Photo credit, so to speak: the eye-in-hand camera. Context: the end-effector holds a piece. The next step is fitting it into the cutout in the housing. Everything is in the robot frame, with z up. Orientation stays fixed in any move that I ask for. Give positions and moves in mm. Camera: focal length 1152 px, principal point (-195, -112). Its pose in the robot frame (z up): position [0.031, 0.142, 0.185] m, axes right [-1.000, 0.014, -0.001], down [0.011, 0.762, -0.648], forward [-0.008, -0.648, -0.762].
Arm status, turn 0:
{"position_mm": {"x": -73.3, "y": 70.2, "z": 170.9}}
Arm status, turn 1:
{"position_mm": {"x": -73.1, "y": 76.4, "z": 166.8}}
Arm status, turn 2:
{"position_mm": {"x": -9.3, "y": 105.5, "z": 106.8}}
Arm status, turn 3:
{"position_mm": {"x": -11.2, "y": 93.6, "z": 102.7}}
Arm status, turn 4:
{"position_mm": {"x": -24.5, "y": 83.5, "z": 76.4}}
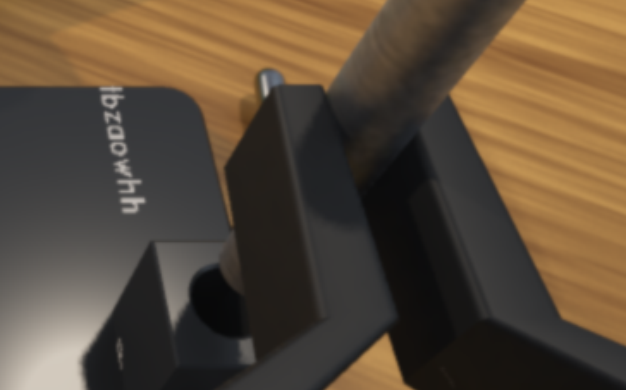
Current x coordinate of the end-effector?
-24.5 mm
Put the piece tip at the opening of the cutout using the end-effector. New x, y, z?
{"x": -24.4, "y": 83.5, "z": 65.0}
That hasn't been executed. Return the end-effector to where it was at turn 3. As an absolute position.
{"x": -11.2, "y": 93.6, "z": 102.7}
